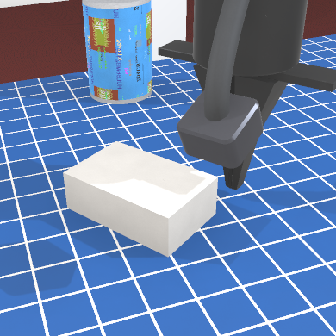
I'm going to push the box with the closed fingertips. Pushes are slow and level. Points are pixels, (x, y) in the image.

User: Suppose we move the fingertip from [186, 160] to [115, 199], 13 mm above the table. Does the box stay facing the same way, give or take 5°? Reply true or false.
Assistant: false
